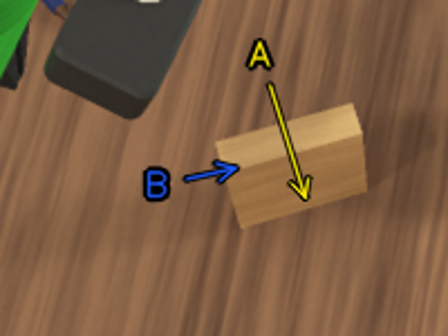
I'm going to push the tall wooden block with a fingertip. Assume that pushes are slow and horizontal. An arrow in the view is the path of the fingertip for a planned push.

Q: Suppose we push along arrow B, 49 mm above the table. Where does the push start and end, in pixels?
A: From (186, 179) to (235, 168)

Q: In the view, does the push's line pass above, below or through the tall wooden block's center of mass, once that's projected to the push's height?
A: Through it

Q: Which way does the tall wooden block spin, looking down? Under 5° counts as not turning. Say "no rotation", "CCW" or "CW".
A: no rotation
